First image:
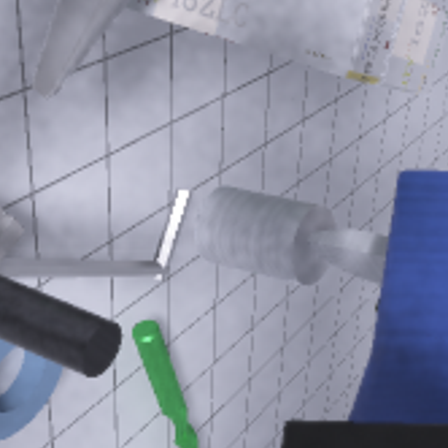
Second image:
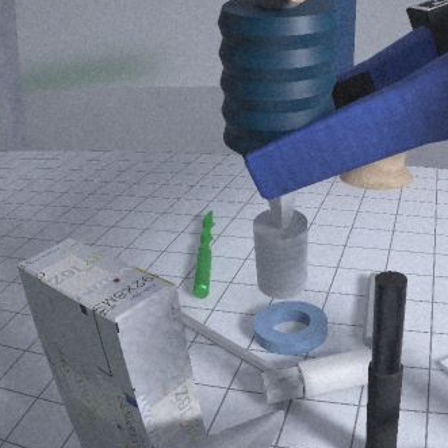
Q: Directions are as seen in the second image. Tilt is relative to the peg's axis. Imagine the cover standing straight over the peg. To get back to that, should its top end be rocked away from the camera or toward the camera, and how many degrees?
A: Away from the camera, 11 degrees.

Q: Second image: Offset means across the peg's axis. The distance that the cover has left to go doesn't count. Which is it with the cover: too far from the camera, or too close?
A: Too close to the camera, 4.4 mm.

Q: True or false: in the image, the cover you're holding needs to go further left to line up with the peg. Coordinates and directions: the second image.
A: False

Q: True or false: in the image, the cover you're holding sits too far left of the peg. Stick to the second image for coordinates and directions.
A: True

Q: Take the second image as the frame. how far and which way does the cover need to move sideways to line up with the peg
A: 29.0 mm right
